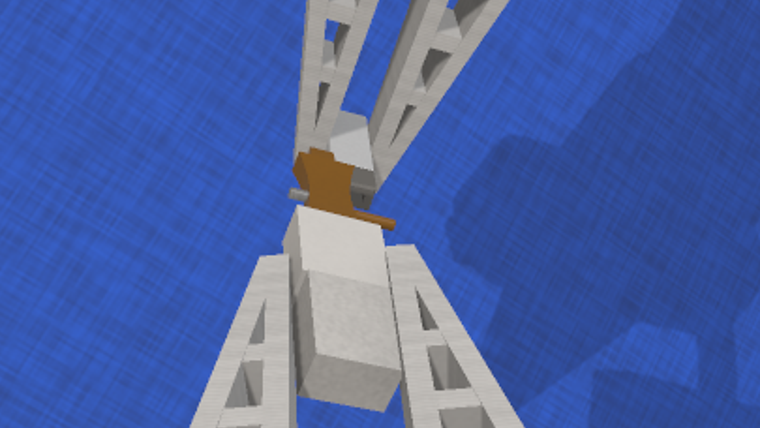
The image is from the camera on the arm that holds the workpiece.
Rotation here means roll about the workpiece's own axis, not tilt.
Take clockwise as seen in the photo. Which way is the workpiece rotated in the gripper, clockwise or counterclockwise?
Clockwise
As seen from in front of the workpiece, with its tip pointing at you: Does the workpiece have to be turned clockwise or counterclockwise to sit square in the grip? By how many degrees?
Clockwise, 23°
